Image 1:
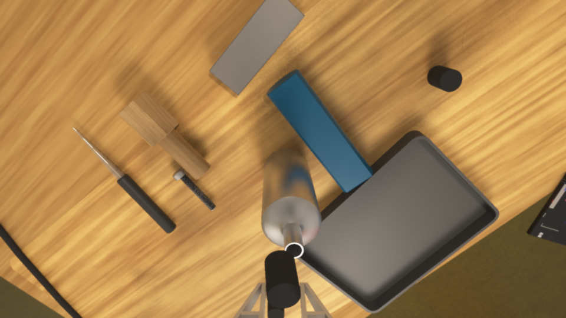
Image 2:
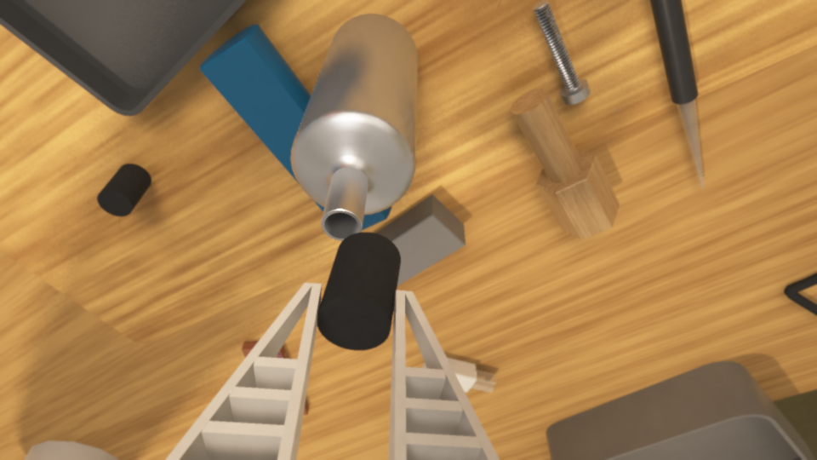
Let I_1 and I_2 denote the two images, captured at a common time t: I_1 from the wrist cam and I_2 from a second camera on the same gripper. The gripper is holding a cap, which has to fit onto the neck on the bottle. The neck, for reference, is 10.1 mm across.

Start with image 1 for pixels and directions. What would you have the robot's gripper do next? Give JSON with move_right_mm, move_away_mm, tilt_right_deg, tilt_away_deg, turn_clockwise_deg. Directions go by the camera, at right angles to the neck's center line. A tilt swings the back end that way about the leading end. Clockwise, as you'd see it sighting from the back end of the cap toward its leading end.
{"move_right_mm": 7.6, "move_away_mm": 1.0, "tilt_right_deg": -4, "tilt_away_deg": -4, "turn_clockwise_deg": 0}
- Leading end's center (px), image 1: (279, 261)
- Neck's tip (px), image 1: (294, 250)
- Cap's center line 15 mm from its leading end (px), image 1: (282, 284)
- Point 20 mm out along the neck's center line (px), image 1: (296, 276)
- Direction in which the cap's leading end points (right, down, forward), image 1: [-0.10, -0.43, 0.90]
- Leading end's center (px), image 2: (369, 257)
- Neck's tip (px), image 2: (341, 225)
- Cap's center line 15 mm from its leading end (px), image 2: (358, 301)
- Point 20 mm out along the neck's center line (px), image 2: (330, 284)
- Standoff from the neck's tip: 9.5 mm
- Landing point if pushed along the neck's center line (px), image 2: (372, 231)
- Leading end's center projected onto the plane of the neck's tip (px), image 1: (279, 250)

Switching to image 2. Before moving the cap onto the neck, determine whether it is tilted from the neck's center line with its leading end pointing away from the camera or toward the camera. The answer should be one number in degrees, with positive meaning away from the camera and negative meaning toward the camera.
4

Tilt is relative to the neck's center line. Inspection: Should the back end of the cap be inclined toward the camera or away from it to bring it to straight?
The back end should be inclined 4° away from the camera.
